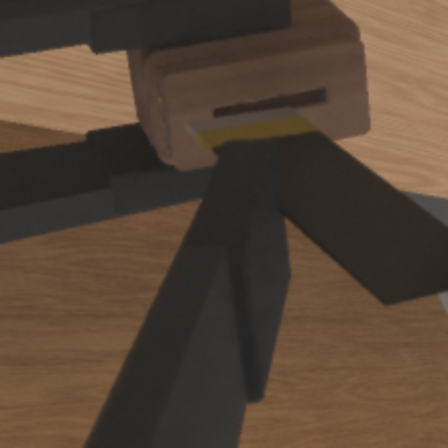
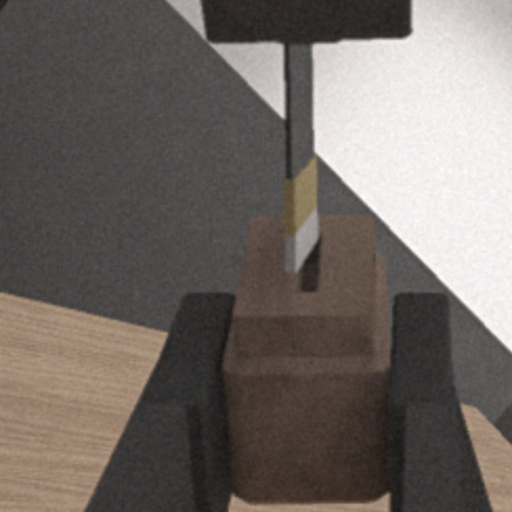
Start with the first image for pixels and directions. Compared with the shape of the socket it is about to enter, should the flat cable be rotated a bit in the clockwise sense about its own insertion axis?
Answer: No
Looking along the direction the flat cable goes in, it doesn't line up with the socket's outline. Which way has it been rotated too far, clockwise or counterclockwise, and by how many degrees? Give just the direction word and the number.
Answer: clockwise 6.1
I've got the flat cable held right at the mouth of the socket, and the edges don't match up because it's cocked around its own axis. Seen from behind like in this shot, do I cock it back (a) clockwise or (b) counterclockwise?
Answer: b
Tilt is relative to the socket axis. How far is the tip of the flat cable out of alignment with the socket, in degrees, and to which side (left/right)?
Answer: 8.8 degrees, left
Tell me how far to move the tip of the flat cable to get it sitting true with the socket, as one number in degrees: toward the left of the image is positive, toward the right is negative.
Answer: -8.8°
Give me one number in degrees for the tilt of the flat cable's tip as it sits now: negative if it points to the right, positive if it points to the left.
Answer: +8.8°
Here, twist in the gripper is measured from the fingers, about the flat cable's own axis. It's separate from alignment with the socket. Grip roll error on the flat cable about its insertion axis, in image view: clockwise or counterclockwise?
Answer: clockwise
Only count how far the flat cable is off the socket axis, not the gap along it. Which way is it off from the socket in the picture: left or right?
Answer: Left
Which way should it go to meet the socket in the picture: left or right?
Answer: Right
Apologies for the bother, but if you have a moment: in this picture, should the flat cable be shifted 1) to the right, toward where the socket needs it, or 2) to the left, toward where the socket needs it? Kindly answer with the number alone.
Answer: 1
